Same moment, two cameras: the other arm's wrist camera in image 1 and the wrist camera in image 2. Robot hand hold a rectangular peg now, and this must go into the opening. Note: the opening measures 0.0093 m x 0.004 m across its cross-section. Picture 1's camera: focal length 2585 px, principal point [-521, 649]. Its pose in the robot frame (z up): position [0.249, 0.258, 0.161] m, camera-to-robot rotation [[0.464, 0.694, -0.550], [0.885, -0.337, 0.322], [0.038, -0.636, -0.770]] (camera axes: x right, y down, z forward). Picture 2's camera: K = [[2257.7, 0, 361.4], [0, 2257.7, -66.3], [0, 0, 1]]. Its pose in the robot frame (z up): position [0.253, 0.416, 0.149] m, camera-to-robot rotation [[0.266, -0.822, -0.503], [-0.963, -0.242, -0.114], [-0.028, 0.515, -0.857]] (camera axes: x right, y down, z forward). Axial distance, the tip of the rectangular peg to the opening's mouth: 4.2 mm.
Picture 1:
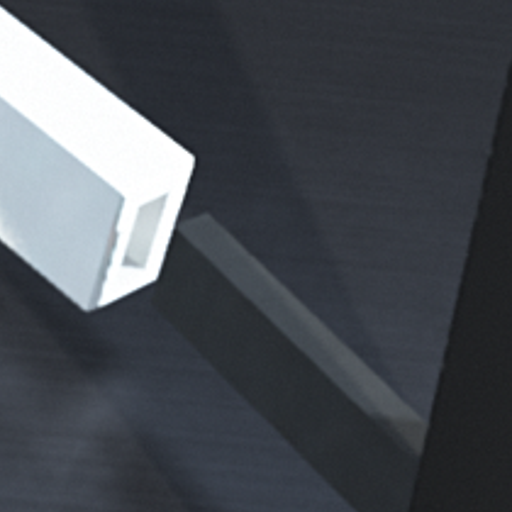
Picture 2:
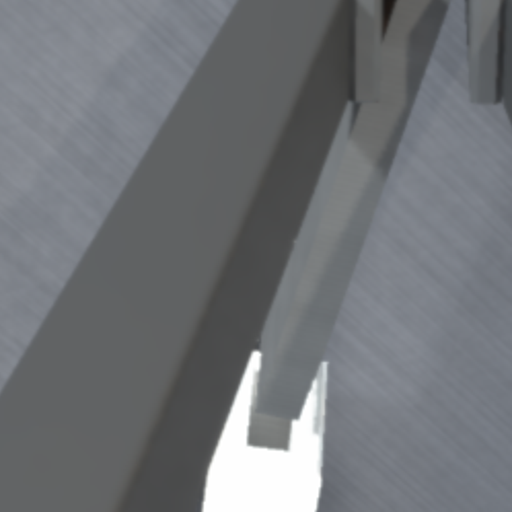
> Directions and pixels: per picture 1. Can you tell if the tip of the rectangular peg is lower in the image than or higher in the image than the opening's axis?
Higher
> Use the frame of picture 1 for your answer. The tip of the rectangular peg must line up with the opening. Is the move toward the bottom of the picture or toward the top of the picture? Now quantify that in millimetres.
Down, 0.6 mm
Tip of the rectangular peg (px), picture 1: [178, 258]
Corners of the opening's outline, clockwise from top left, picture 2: [253, 366], [301, 373], [295, 453], [245, 446]
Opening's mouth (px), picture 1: [141, 238]
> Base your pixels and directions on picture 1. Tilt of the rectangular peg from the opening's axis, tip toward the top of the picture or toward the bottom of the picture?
Up
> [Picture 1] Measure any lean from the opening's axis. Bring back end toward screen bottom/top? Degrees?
Toward screen top, 5°
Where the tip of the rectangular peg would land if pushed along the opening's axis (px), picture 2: [273, 416]
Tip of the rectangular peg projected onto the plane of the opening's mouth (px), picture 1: [144, 230]
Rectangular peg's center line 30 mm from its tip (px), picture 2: [382, 82]
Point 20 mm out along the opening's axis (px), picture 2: [306, 216]
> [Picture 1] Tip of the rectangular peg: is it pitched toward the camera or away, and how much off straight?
Away, 5°
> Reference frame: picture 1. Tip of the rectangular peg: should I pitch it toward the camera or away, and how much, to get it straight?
Toward, 5°
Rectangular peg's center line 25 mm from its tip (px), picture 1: [369, 446]
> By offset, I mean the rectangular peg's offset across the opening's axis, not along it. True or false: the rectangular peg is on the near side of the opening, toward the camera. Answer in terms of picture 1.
True
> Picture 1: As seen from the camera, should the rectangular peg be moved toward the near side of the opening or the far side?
far
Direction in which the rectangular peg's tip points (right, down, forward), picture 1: [-0.46, -0.69, 0.56]
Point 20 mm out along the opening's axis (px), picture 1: [310, 375]
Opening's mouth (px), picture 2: [273, 409]
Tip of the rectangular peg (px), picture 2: [280, 377]
